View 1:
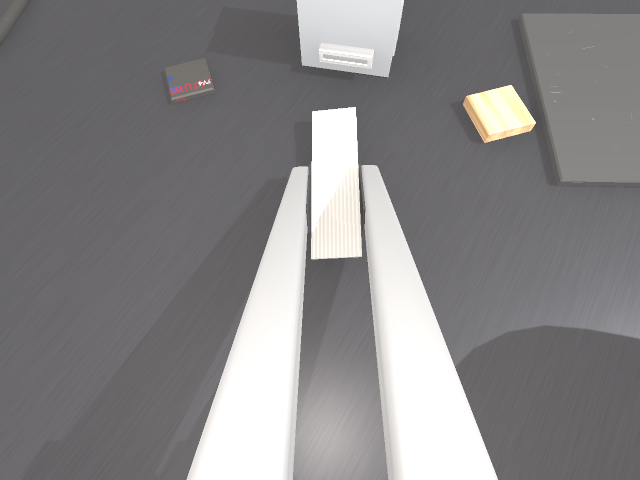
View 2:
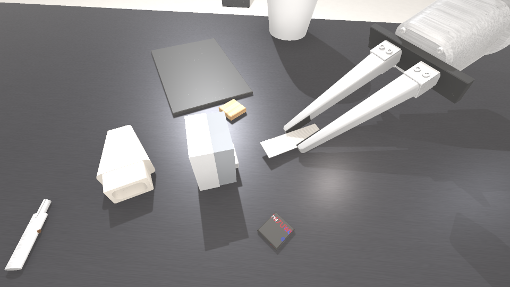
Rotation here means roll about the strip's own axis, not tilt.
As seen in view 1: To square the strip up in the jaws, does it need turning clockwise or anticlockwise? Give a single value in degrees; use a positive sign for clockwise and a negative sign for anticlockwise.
6

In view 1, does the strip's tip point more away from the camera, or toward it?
Away
